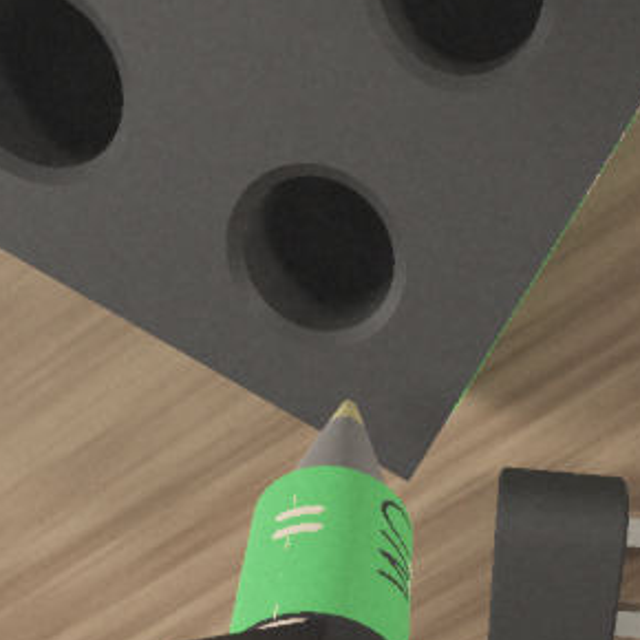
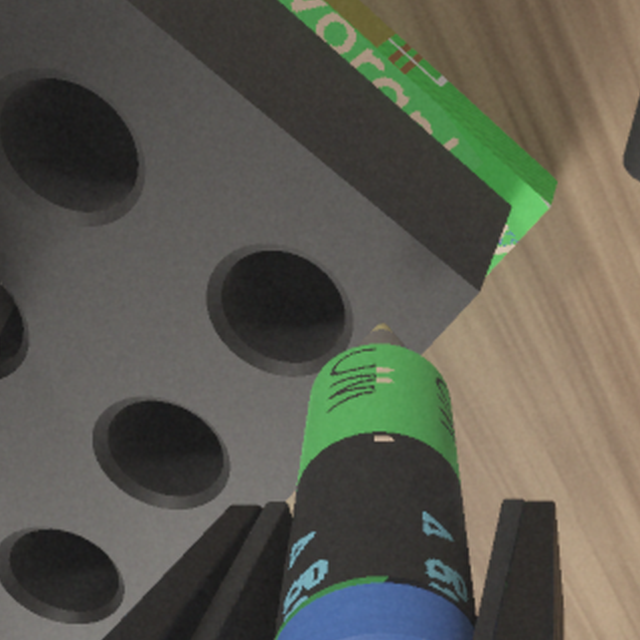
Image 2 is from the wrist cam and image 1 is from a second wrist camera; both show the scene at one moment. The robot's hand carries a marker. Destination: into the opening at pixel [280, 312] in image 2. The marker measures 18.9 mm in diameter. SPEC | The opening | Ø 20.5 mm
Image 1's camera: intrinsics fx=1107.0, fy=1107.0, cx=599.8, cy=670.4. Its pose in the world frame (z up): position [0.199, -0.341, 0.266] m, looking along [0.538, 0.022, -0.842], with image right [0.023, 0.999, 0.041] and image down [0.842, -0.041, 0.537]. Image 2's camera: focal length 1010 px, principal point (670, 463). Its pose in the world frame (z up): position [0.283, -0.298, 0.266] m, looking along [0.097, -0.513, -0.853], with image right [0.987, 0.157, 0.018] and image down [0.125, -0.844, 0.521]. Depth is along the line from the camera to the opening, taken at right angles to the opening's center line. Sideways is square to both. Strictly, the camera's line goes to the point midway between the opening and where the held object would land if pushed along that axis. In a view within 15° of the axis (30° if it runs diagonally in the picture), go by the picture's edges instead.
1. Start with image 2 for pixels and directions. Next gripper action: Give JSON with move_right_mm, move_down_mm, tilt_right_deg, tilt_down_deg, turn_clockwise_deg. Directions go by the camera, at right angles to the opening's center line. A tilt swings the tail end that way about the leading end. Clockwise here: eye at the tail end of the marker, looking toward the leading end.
{"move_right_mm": -18.5, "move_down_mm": -0.2, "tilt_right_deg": -13, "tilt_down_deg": 1, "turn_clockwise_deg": 0}

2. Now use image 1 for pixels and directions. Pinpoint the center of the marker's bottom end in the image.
(349, 406)

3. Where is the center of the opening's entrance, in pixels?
(316, 259)

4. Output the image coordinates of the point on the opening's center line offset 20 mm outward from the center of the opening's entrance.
(287, 296)

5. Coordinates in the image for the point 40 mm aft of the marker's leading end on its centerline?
(326, 592)

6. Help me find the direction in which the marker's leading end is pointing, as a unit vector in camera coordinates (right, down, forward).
[-0.10, -0.70, 0.71]

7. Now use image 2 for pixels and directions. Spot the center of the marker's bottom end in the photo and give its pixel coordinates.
(382, 328)

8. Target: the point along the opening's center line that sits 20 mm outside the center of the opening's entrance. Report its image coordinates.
(239, 364)

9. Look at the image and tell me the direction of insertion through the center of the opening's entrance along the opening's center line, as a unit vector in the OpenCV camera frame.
[-0.02, -0.52, 0.85]

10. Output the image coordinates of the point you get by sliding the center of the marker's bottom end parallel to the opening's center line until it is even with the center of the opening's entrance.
(391, 312)

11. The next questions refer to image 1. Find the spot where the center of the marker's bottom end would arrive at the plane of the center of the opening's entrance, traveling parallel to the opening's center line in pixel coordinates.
(356, 391)
